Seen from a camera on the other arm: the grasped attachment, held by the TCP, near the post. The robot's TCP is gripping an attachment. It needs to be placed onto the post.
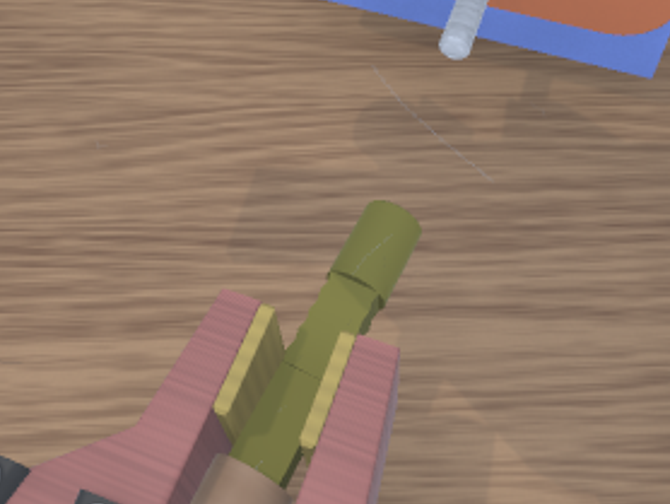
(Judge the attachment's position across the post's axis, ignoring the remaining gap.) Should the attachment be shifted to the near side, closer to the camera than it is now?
Yes
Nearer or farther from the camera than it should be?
farther
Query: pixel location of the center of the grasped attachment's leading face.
[394, 218]
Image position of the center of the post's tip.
[452, 52]
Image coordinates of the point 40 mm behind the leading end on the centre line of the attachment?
[259, 468]
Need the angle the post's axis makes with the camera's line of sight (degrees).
48.3°
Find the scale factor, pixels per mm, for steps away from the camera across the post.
3.9
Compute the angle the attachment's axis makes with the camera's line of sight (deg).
62.7°
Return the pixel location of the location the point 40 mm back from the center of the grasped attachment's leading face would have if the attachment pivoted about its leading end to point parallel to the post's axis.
[294, 485]
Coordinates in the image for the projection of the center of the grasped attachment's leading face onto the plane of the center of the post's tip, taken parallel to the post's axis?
[443, 89]
